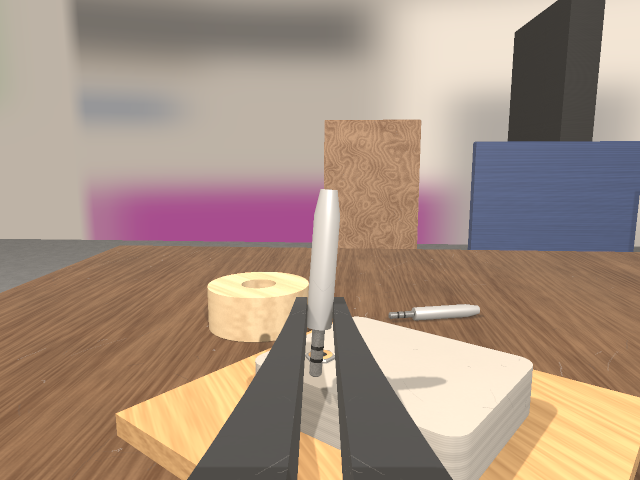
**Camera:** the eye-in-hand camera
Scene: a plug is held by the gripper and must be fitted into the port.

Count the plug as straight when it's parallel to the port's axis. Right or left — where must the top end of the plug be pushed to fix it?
It must be pushed to the left.
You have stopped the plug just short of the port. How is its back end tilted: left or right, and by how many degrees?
Right, 4°
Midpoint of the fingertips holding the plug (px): [320, 306]
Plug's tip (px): [315, 375]
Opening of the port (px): [320, 354]
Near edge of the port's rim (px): [320, 356]
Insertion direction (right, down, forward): [0.00, 0.98, 0.17]
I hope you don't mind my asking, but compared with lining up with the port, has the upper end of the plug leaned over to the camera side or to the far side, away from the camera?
Far side
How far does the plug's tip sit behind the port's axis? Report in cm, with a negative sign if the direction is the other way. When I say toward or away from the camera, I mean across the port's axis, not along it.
-2.3
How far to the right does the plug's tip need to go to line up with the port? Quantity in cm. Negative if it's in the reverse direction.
+0.2
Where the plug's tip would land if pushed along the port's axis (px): [315, 387]
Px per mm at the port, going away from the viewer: 1.2
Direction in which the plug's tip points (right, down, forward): [-0.07, 0.99, 0.12]
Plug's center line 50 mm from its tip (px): [328, 195]
